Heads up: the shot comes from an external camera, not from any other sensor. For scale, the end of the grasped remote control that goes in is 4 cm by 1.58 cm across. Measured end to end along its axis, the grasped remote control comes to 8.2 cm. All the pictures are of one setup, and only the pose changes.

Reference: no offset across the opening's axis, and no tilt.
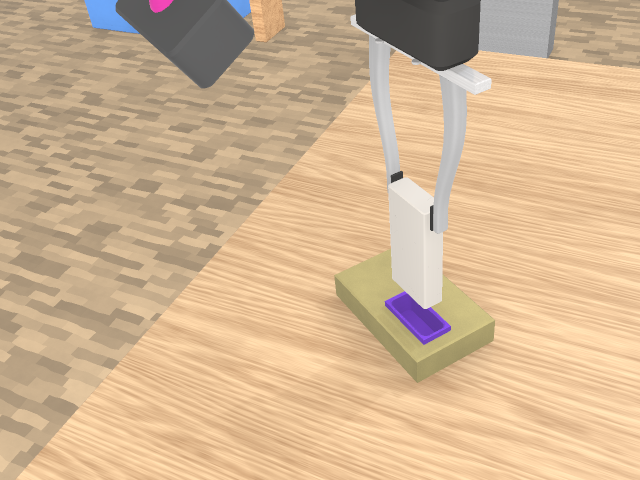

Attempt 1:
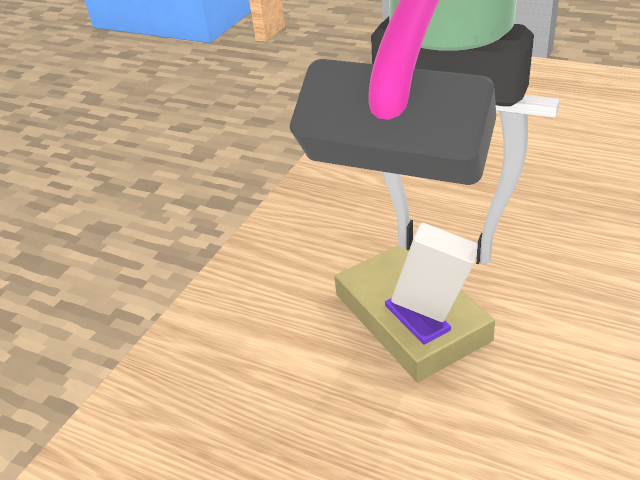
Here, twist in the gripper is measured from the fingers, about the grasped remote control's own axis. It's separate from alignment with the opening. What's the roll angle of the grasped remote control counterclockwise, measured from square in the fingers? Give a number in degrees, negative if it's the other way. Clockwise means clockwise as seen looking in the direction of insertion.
-1
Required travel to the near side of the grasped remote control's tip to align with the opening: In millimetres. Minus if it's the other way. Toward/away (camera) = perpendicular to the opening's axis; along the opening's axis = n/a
1.4
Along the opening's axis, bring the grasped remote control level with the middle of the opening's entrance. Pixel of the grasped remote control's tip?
[420, 311]

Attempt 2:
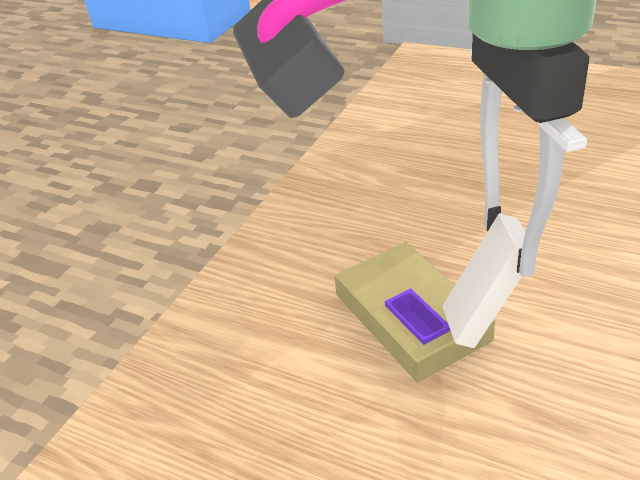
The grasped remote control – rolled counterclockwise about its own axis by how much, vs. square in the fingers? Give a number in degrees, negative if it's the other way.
-11
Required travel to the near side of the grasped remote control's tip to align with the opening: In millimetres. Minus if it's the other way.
-19.5
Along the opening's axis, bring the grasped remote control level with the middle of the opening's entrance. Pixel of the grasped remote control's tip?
[457, 334]

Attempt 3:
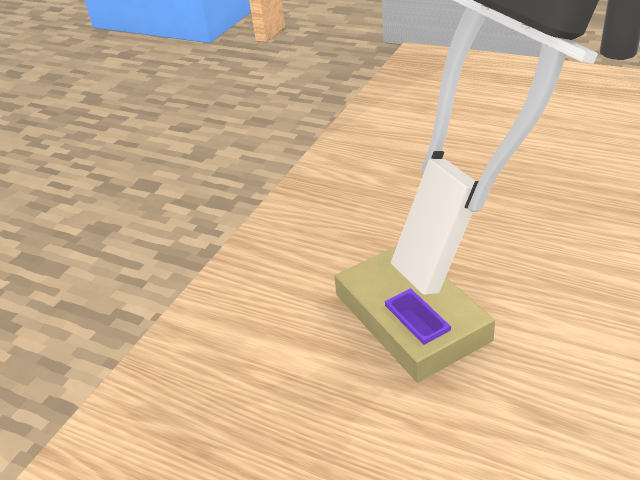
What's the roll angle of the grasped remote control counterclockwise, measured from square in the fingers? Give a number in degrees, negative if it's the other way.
0
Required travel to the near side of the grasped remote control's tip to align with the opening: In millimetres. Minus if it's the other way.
2.0
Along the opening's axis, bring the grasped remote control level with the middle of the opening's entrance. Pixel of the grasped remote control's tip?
[414, 310]

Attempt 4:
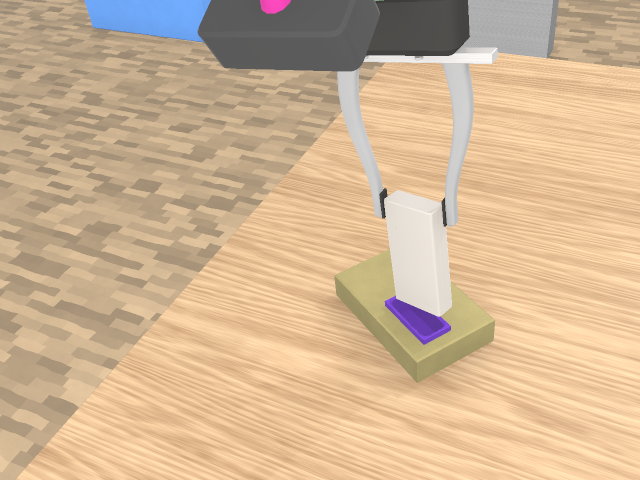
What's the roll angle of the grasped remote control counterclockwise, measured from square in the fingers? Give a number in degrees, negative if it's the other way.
-16
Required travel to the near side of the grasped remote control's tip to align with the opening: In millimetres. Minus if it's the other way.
-1.2
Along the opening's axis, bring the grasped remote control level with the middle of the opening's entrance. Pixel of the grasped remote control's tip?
[423, 314]

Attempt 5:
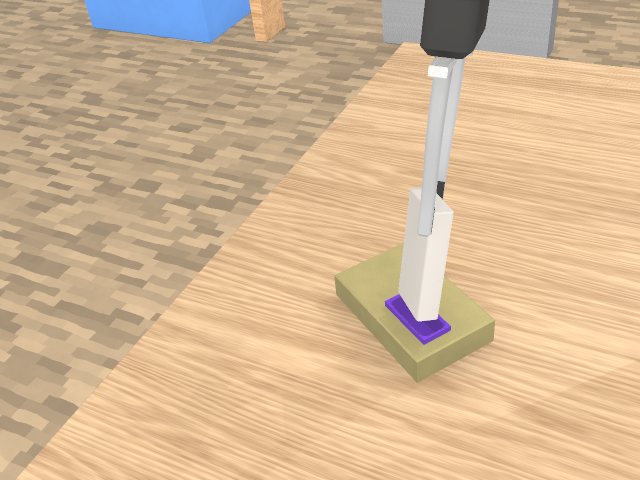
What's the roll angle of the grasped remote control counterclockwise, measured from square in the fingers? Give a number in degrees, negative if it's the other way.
31
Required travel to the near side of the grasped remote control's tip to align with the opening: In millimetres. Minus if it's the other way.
-4.7
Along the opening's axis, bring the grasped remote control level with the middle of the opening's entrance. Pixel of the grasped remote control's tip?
[417, 317]

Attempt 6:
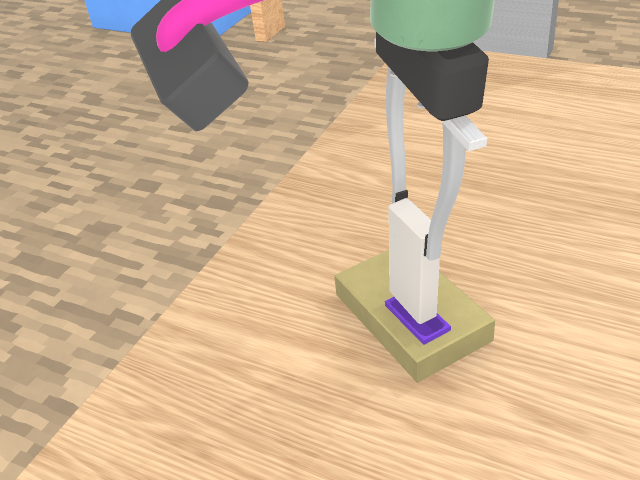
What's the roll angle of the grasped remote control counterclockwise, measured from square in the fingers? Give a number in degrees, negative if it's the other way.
8
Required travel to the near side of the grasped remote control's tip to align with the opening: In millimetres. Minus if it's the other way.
5.6
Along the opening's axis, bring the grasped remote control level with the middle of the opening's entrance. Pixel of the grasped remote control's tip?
[412, 307]

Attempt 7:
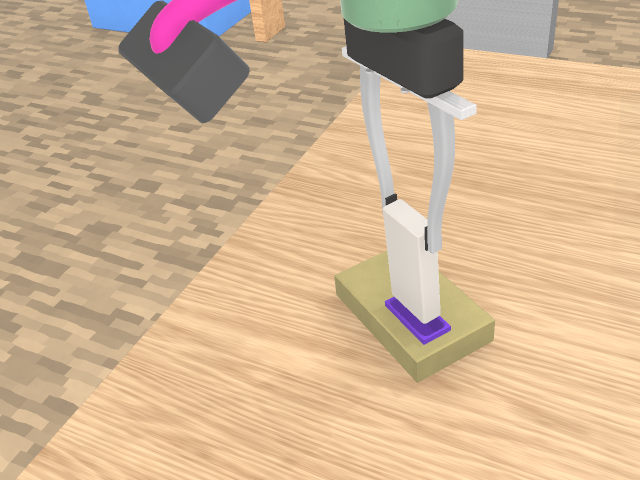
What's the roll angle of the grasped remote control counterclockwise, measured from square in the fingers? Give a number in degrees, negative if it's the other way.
0
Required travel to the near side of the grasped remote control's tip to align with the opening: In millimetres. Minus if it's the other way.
5.9
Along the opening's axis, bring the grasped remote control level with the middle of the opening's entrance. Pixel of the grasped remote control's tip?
[415, 307]
